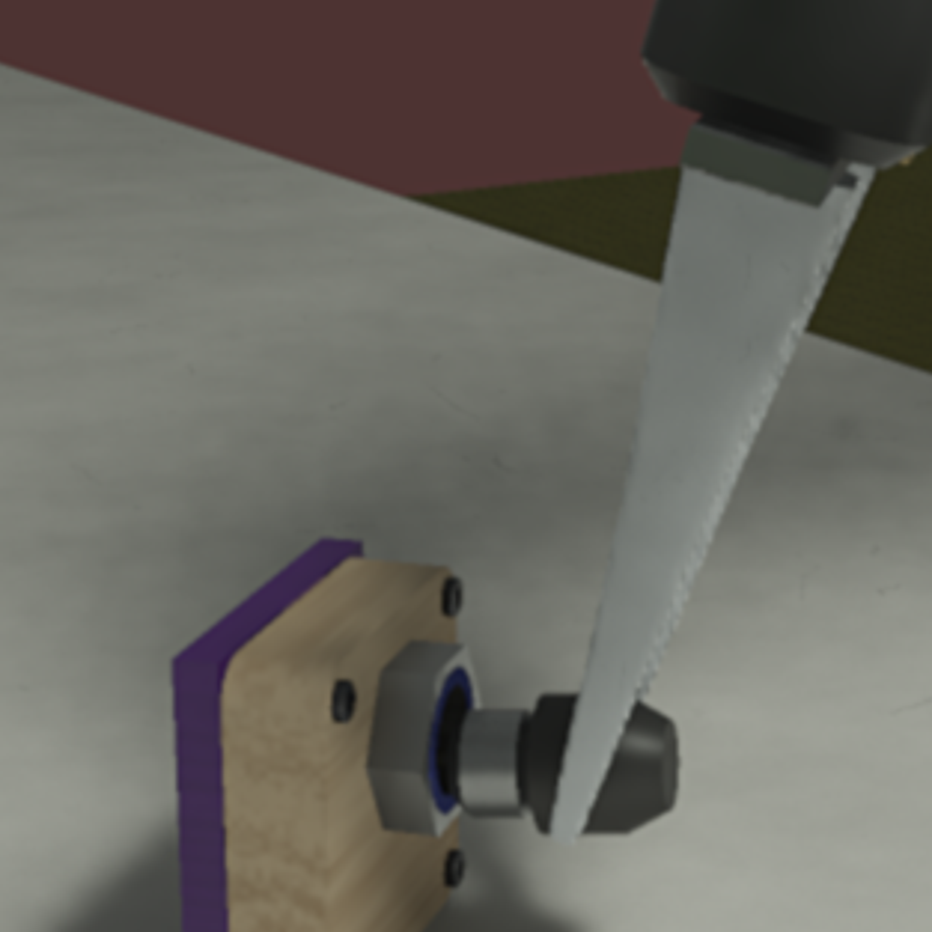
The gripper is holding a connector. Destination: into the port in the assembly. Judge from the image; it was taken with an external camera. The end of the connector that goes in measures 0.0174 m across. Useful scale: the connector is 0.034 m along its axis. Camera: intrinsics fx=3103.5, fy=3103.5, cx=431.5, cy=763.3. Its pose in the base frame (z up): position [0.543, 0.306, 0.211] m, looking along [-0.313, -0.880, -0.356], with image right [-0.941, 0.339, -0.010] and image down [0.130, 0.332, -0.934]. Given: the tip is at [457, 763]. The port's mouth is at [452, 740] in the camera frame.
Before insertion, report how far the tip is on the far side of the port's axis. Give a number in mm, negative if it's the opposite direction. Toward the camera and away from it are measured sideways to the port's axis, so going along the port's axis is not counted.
+2

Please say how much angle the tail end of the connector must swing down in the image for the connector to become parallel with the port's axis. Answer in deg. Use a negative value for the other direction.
+5

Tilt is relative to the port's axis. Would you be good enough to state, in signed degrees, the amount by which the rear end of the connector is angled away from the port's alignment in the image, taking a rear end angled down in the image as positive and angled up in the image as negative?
-5°

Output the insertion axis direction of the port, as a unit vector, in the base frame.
[0.79, -0.61, 0.00]

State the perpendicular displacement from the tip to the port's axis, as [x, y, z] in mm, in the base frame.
[0.1, 0.1, 3.8]

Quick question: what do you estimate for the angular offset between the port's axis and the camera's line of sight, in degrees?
73 degrees

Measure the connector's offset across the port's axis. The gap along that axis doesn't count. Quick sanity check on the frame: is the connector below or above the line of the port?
Below

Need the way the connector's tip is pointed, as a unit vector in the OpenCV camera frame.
[-0.97, -0.01, 0.26]

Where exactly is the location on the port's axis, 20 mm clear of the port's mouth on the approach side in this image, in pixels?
[574, 753]

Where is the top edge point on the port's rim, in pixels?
[458, 683]

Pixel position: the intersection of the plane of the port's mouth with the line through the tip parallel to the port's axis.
[452, 762]

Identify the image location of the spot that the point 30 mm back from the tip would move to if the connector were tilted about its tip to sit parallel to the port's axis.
[641, 782]

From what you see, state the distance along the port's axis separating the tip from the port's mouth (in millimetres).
1 mm

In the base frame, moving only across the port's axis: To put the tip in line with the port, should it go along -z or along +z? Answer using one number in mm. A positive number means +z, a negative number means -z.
+4

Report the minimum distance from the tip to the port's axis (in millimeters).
4 mm
